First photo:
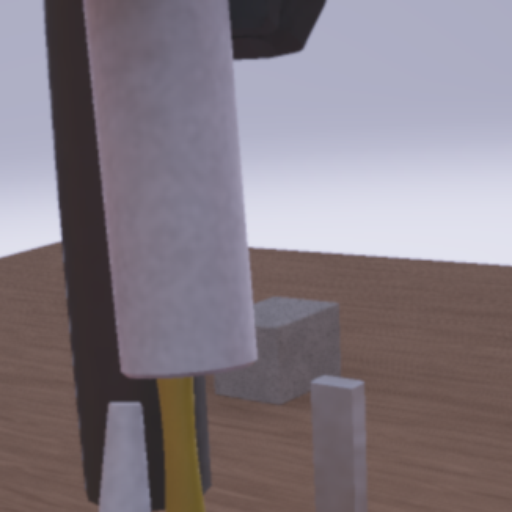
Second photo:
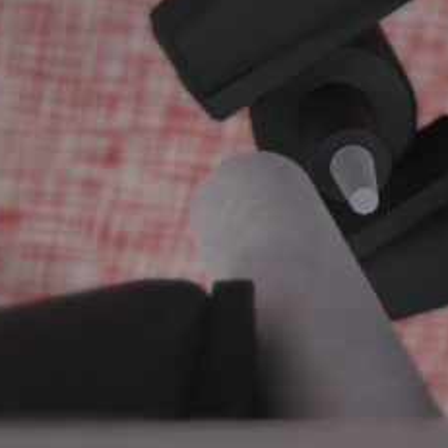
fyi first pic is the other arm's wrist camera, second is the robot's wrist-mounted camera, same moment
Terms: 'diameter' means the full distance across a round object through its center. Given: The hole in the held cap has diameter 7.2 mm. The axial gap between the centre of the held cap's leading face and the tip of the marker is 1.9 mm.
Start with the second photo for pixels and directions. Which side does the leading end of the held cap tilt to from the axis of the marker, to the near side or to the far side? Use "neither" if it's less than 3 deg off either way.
Near side

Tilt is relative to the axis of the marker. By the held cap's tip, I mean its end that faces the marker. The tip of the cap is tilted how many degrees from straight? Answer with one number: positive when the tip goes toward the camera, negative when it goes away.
+4°

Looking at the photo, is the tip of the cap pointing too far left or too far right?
It's pointing too far left.

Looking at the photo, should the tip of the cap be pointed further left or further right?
It should be pointed further right.

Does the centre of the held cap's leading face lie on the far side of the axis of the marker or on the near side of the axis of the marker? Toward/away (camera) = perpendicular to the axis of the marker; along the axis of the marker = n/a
Near side

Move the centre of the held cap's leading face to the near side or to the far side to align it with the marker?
Far side

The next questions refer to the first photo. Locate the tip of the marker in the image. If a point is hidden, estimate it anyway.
(125, 403)

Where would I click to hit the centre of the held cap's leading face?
(189, 368)

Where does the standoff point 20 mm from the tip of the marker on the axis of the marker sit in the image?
(126, 64)

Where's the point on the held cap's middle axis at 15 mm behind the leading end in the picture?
(168, 135)

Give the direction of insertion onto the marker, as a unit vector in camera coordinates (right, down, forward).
[0.00, 0.99, 0.11]

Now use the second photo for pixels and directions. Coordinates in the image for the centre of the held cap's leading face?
(252, 210)

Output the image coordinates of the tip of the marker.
(364, 200)

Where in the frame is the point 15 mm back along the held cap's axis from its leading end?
(298, 309)

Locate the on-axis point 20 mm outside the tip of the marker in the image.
(408, 322)

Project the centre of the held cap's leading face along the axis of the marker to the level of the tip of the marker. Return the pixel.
(250, 200)

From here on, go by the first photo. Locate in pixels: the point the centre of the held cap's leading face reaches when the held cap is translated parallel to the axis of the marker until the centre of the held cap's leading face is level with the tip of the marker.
(189, 397)

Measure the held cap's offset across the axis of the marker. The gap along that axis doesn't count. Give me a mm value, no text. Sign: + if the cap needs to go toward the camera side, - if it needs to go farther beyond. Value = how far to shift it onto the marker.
7.0

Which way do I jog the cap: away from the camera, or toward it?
toward
